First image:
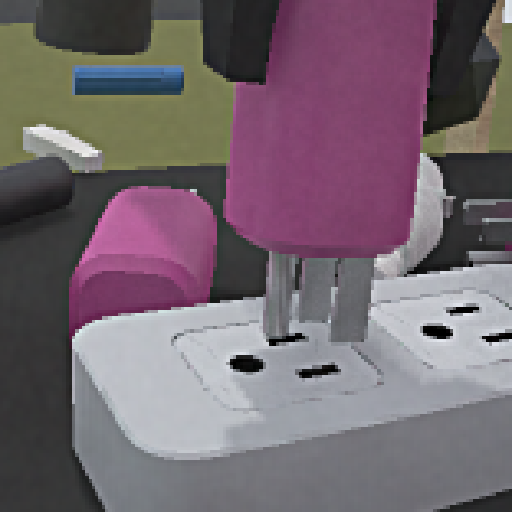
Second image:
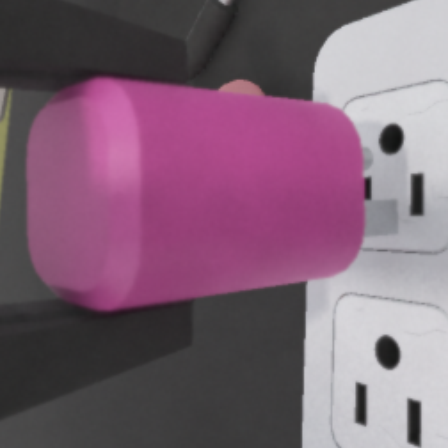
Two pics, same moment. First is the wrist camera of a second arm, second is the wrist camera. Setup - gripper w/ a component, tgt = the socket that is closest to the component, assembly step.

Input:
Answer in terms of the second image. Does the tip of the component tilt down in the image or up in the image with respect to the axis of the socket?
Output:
Up

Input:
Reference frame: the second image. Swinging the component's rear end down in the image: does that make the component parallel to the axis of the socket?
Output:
No

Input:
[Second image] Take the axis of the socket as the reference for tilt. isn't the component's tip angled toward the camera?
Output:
no

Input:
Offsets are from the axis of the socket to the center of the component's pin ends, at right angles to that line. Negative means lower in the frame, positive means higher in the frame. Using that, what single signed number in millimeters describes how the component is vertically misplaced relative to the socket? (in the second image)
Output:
-4 mm

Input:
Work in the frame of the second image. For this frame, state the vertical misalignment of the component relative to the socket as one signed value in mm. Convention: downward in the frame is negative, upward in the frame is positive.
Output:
-4 mm

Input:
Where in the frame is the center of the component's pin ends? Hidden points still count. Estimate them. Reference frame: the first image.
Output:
(304, 332)

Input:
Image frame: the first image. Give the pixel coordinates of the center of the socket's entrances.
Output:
(276, 359)

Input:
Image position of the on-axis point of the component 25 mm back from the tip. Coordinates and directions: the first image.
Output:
(319, 194)

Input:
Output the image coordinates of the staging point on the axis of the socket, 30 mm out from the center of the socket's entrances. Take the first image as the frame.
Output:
(290, 201)

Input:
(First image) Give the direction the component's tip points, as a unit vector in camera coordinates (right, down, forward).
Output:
[-0.07, 0.97, 0.22]

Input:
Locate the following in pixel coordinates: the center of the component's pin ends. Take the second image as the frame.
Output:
(365, 189)

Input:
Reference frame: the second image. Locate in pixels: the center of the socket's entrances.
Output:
(390, 169)

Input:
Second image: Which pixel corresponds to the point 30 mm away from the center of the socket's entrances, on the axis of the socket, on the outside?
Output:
(266, 151)

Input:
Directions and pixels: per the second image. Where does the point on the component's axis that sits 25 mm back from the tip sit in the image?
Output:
(273, 190)

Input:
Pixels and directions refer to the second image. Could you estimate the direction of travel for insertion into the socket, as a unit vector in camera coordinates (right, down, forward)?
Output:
[0.87, 0.10, 0.48]

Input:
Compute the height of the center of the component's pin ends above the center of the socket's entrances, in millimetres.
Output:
5 mm

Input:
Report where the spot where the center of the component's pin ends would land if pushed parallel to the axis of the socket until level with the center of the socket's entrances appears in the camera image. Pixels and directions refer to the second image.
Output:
(385, 191)

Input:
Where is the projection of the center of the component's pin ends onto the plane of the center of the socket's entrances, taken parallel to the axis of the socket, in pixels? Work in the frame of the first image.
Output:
(301, 358)
